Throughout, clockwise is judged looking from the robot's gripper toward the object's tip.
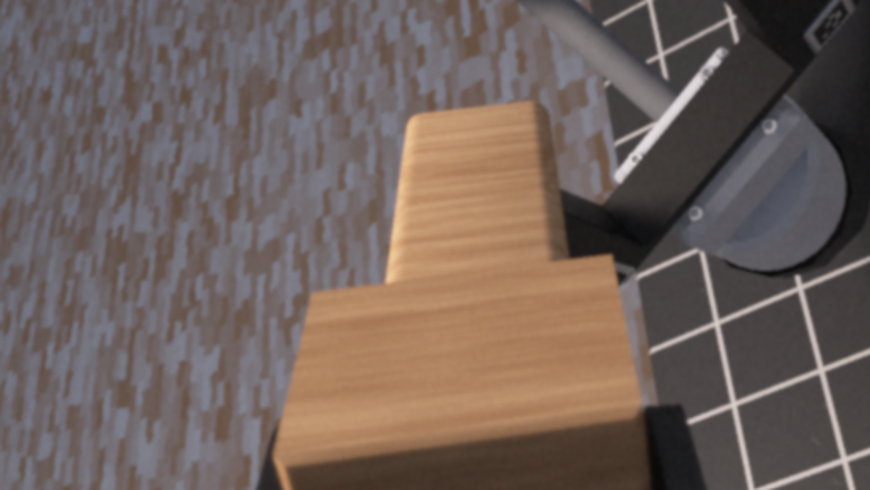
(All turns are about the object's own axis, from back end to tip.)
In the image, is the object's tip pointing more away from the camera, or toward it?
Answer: Away

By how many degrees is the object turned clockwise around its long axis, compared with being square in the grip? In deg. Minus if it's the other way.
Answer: -6
